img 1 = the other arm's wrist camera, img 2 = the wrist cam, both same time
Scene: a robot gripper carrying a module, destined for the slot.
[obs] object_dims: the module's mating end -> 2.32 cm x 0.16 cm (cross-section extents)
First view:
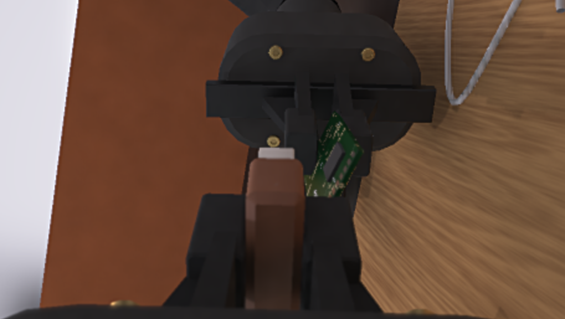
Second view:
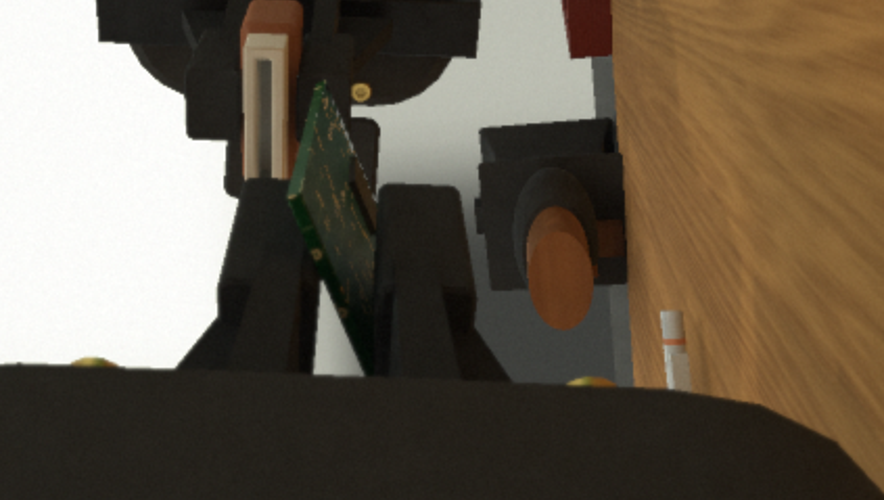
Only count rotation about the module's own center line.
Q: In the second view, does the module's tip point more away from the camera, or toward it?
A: Away
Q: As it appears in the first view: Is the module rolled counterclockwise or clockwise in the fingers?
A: Clockwise
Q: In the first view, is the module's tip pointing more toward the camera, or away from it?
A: Toward
